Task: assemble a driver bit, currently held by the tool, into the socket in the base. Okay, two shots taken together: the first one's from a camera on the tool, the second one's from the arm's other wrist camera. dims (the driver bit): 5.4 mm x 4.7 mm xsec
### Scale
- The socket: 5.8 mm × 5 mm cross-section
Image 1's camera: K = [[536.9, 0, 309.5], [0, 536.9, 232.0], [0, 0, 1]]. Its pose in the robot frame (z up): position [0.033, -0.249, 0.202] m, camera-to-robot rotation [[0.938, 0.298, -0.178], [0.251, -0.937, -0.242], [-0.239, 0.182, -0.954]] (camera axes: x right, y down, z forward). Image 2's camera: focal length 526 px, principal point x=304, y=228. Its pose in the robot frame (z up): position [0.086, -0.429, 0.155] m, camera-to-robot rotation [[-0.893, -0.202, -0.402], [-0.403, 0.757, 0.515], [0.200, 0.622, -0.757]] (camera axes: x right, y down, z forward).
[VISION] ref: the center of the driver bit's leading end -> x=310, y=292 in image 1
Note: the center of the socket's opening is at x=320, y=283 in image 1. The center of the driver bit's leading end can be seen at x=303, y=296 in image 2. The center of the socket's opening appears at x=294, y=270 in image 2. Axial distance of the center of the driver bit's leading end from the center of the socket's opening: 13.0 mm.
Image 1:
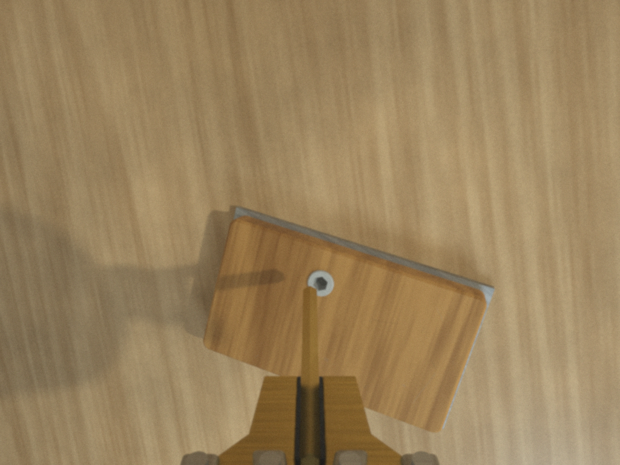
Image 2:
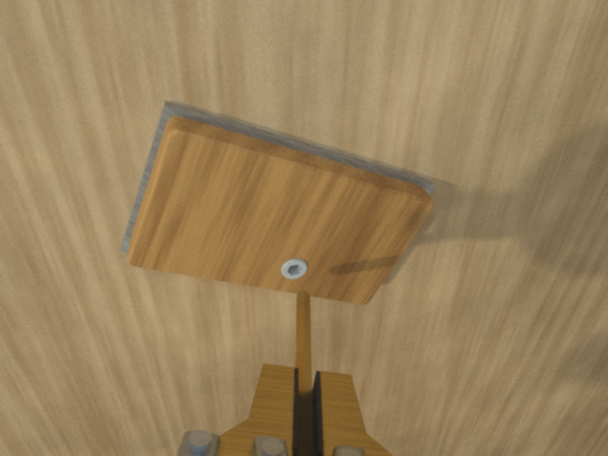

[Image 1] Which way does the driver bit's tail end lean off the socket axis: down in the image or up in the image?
down
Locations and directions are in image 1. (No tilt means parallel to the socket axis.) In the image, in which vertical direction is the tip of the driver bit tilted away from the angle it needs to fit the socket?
Up
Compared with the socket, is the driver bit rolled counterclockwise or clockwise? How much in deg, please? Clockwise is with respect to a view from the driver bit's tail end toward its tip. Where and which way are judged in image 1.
13° counterclockwise
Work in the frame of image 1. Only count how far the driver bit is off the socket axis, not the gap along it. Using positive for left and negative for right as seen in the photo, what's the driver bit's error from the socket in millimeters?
+0.7 mm
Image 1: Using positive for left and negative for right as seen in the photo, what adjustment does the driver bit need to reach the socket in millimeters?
-0.7 mm
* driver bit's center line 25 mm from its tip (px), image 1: x=310, y=333
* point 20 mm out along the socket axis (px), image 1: x=307, y=300
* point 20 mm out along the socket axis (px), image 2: x=305, y=309
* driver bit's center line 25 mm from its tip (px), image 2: x=302, y=338
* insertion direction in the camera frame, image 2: [-0.20, -0.62, 0.76]
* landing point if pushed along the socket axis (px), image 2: x=296, y=271
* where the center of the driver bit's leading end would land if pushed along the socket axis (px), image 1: x=318, y=281
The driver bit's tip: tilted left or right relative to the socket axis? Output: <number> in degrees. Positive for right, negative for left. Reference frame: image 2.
8
